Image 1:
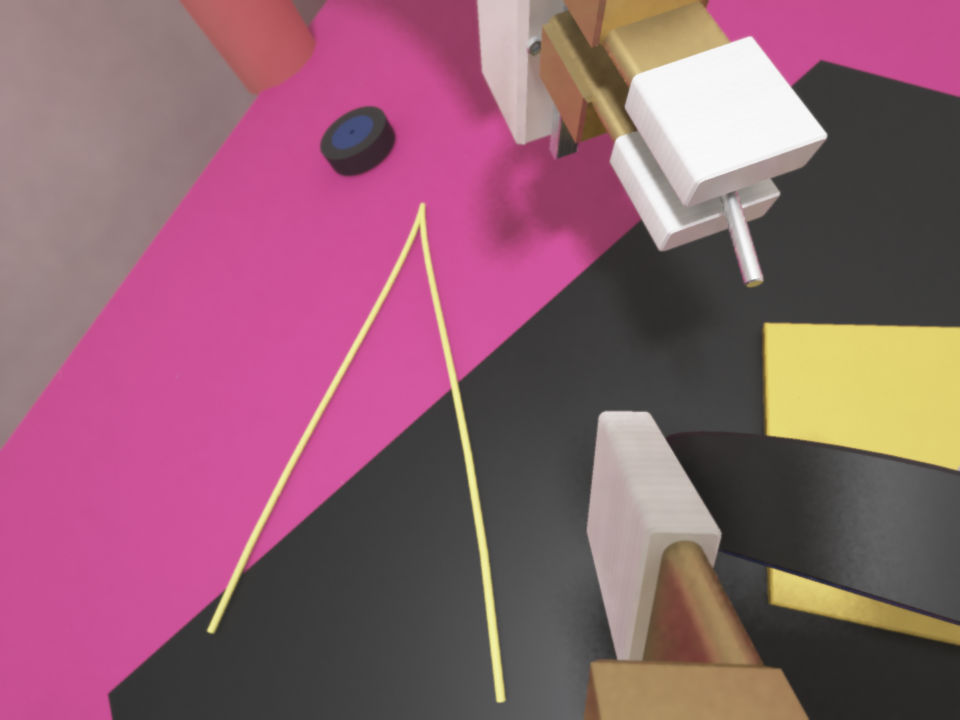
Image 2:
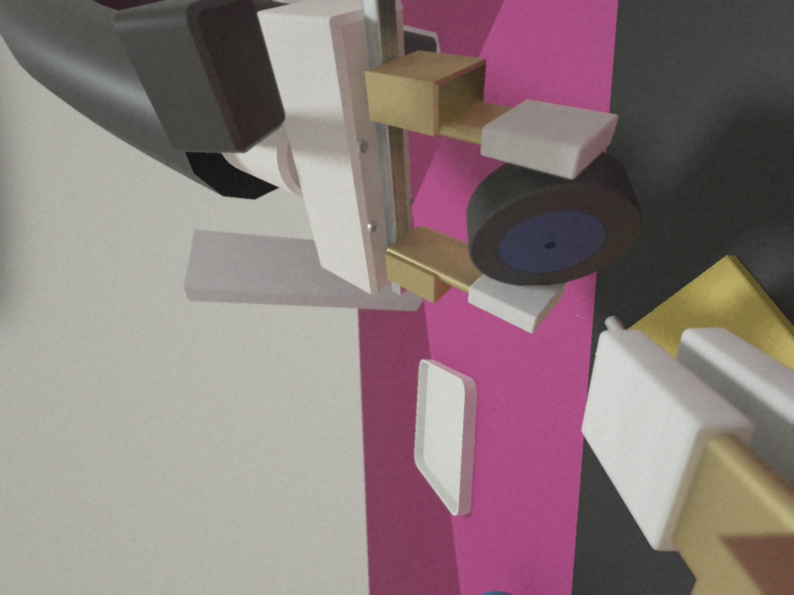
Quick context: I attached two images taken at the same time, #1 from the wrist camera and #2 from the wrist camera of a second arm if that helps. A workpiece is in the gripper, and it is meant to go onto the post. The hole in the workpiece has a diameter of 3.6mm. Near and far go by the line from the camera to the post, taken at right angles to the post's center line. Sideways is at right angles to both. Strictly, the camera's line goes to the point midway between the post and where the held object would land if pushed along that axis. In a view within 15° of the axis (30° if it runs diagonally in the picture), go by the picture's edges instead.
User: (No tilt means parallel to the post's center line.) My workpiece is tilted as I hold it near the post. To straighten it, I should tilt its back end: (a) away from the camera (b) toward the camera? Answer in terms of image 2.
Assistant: a
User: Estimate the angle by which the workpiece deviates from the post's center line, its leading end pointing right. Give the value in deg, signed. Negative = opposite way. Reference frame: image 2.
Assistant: -15
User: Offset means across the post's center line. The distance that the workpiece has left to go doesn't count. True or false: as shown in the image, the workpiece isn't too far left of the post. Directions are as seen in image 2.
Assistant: False
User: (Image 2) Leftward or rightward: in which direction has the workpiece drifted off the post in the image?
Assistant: Leftward
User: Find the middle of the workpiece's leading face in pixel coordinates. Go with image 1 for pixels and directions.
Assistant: [827, 480]
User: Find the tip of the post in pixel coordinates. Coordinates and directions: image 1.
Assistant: [754, 283]
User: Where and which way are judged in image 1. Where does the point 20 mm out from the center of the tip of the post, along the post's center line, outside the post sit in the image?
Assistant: [784, 386]
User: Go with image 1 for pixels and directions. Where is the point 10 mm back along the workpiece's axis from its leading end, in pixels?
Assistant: [819, 545]
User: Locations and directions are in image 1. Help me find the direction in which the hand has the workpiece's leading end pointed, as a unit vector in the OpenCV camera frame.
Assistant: [0.29, -0.93, 0.23]
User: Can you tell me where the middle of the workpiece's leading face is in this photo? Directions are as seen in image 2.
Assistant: [550, 245]
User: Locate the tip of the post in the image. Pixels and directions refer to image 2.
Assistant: [611, 320]
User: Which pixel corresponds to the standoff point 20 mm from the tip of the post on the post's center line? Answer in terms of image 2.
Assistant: [580, 272]
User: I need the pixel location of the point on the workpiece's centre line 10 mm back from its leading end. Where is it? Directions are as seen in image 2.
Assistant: [545, 220]
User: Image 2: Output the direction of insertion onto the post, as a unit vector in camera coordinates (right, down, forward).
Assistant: [0.00, 0.62, -0.78]
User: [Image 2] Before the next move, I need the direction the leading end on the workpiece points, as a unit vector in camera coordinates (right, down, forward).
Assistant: [-0.03, 0.87, -0.50]
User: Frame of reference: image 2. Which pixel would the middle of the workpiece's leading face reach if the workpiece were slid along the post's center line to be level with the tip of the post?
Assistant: [597, 322]
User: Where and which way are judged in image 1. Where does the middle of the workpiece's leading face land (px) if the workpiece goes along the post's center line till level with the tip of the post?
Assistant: [766, 275]
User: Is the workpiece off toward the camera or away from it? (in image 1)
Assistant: toward
